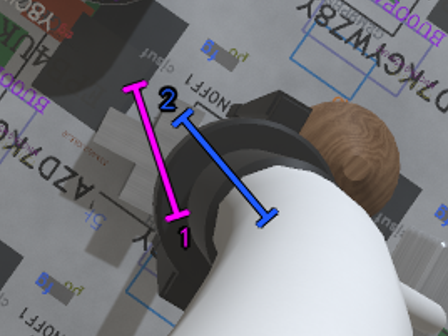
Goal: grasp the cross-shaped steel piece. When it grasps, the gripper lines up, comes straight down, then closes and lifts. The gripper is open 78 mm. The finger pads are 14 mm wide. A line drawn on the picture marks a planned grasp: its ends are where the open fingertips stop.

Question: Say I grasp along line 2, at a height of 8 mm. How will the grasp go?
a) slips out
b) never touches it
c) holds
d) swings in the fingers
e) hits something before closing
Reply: e
